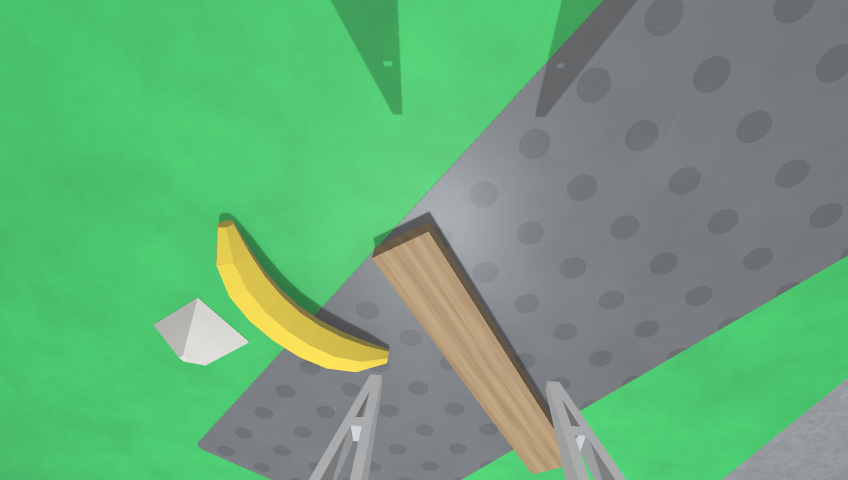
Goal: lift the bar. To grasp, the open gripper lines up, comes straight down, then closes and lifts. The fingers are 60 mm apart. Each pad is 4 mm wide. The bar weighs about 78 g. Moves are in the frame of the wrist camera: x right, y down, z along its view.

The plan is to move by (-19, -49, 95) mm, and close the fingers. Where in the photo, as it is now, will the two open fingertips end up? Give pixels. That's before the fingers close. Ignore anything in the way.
(366, 244) and (465, 246)

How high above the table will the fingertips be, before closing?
8 mm

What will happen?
It slips out as the fingers close.
